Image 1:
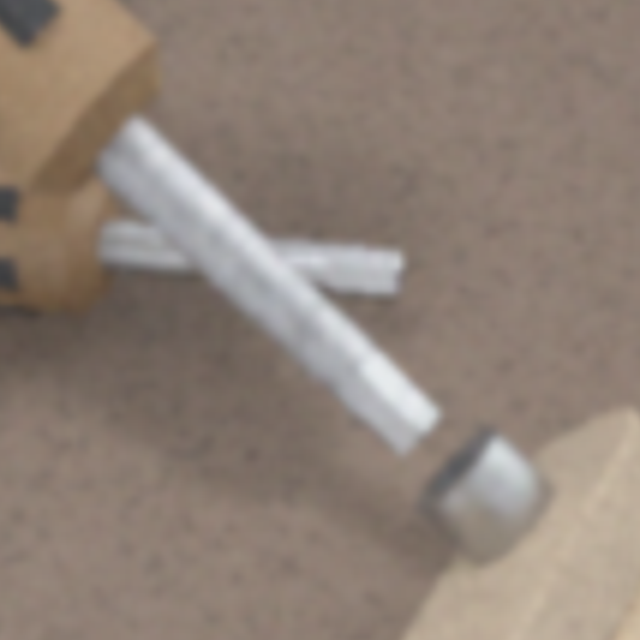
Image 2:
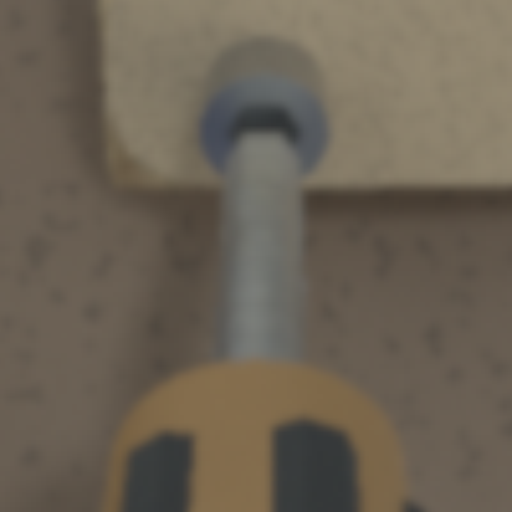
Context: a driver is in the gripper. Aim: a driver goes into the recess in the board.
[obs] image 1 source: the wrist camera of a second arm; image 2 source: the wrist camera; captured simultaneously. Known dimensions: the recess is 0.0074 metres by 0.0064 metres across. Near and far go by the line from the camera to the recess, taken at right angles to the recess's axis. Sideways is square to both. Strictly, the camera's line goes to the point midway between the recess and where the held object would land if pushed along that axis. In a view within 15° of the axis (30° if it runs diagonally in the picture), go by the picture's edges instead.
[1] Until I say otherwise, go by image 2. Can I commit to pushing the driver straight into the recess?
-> Yes. It's lined up and straight, so guide it straight in.
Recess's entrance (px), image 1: (453, 470)
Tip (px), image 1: (418, 435)
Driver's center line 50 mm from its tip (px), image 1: (56, 86)
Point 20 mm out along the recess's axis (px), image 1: (320, 341)
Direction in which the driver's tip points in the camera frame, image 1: [0.72, 0.64, 0.26]
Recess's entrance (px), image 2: (264, 133)
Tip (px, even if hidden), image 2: (262, 160)
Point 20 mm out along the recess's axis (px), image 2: (262, 241)
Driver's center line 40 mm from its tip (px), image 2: (258, 426)
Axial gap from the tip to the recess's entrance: 5 mm
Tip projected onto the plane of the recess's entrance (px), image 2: (263, 133)
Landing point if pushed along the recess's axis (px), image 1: (454, 469)
